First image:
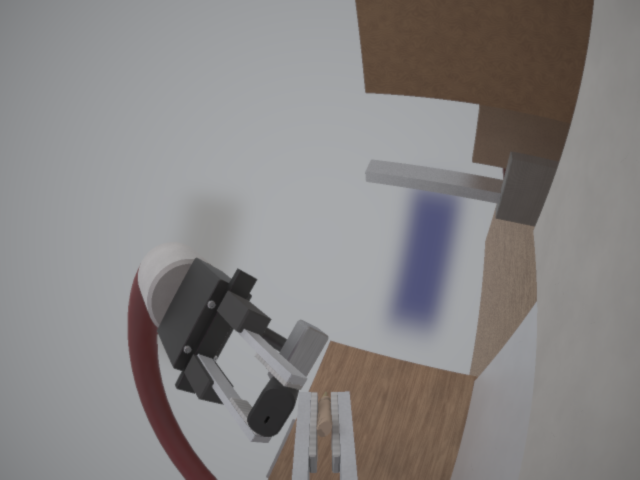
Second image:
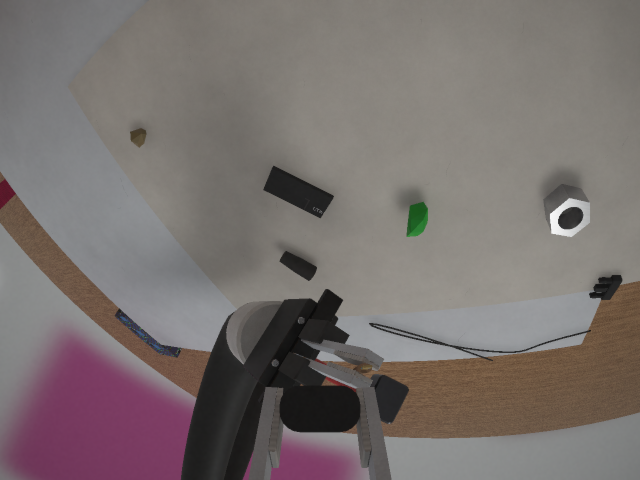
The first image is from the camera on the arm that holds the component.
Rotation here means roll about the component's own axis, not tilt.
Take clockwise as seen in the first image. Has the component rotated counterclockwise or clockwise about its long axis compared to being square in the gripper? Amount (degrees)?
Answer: clockwise, 29 degrees
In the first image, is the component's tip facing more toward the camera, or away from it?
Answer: away
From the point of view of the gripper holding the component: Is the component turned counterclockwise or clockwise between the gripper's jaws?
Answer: clockwise
